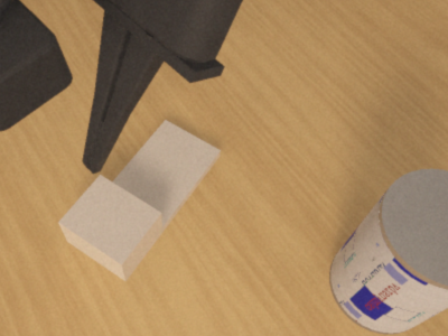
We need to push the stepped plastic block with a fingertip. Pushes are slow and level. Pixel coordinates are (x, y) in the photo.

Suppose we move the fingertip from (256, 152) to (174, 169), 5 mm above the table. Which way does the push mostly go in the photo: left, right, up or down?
left

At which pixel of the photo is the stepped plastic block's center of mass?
(130, 209)

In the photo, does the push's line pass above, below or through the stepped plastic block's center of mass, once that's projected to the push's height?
Above it

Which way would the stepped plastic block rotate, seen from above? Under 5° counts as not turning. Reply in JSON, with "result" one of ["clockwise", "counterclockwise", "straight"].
{"result": "counterclockwise"}
